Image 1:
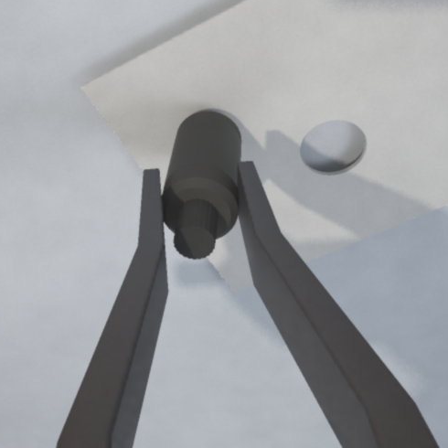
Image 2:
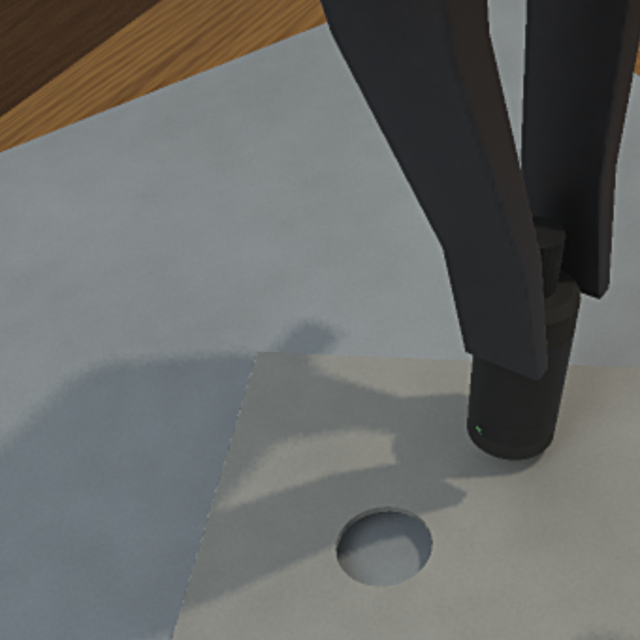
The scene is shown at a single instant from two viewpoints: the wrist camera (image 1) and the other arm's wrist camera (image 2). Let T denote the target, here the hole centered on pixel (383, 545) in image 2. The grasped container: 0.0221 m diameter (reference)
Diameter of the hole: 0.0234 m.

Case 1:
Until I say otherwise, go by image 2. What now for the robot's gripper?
Swing the grasped container's rear end 7 degrees left and 3 degrees closer to the camera, pivoting on its leading end. Shift the grasped container 33 mm left and 29 mm closer to the camera. Then slide it straight in.
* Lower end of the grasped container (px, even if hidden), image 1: (209, 137)
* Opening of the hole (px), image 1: (333, 148)
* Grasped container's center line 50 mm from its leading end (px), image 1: (196, 230)
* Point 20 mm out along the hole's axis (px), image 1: (346, 183)
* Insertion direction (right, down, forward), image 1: [-0.02, -0.49, 0.87]
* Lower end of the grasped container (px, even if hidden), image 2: (509, 433)
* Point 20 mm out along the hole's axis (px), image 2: (372, 492)
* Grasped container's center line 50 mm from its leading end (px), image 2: (535, 255)
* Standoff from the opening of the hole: 3 mm
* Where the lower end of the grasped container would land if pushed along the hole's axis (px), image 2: (509, 441)
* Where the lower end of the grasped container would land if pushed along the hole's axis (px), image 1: (208, 132)
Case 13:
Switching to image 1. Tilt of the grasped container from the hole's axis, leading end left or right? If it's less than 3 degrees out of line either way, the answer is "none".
Right
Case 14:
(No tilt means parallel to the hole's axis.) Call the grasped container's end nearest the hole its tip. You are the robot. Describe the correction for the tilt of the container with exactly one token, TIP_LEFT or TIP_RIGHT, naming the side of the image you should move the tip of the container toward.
TIP_LEFT
